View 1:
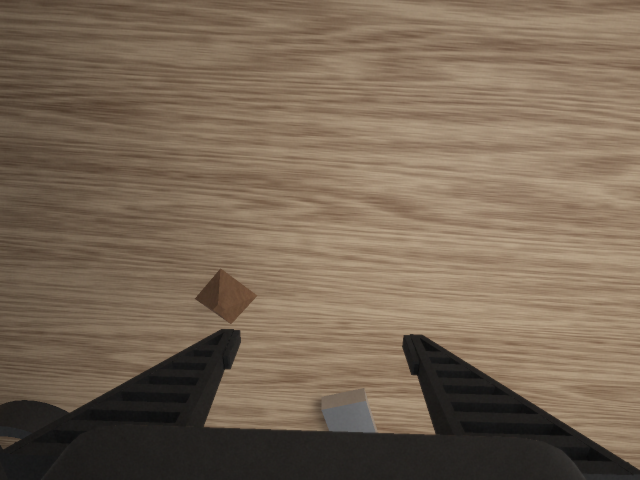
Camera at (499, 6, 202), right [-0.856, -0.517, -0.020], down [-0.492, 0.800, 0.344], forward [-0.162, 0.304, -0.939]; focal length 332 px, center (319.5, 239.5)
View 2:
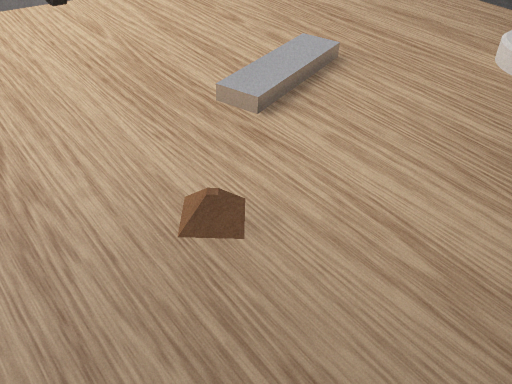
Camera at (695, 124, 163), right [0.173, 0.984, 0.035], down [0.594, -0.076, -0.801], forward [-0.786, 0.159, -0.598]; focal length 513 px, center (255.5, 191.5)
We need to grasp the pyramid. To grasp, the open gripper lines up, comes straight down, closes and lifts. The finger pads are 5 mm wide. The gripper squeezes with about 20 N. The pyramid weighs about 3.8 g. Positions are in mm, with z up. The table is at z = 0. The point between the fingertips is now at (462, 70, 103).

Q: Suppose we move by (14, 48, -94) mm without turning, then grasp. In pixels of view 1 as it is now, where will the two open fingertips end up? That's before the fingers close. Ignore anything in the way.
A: (223, 290) and (311, 293)

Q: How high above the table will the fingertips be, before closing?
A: 9 mm

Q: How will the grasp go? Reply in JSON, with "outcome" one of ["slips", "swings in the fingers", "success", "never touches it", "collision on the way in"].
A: {"outcome": "collision on the way in"}
